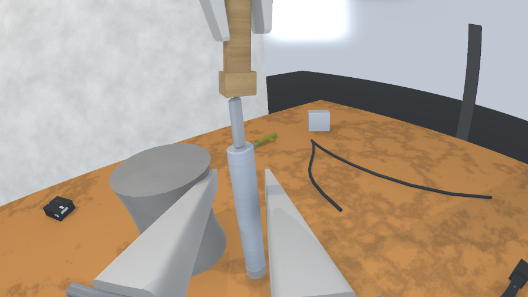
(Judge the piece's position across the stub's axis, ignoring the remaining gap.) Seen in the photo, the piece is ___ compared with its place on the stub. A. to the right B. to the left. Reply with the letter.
A

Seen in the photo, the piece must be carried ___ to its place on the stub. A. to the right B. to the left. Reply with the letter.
B

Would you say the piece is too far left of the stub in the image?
No

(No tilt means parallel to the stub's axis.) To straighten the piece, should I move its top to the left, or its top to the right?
Top to the left
